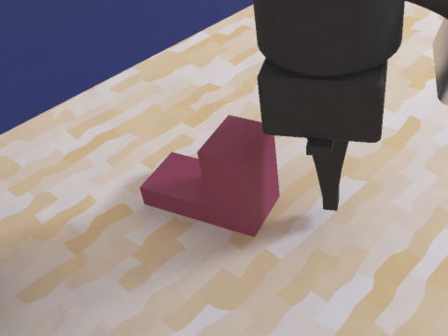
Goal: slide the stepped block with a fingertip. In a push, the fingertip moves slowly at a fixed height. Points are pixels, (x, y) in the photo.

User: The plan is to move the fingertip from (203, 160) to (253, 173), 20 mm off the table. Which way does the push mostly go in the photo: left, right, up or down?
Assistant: right

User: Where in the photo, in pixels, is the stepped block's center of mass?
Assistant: (225, 179)

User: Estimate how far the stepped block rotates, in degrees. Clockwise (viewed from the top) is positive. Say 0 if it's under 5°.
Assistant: 23
